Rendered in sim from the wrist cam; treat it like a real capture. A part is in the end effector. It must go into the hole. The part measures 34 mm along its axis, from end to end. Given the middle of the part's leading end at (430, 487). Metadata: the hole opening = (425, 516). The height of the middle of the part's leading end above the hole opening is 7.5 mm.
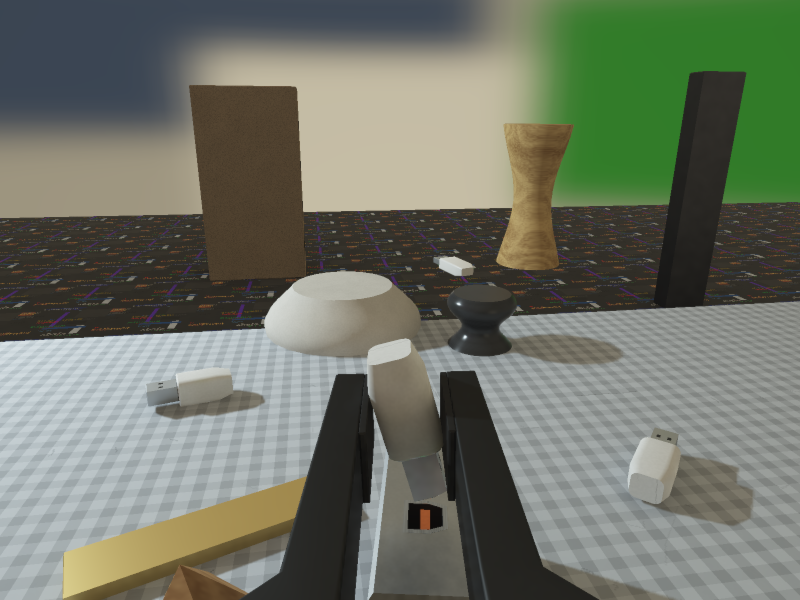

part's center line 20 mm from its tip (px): (406, 410)
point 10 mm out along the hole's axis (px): (426, 478)
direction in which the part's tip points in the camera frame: [0.26, 0.91, 0.31]
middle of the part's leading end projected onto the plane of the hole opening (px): (429, 515)
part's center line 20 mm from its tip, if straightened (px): (432, 406)
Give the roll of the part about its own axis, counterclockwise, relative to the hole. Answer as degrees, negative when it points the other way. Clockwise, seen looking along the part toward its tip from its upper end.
2
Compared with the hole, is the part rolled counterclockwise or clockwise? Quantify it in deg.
2° counterclockwise
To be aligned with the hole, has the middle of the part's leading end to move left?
yes
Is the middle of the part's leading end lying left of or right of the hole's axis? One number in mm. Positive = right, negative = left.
1
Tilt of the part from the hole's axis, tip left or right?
right
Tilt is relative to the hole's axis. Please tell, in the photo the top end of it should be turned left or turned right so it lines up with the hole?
right
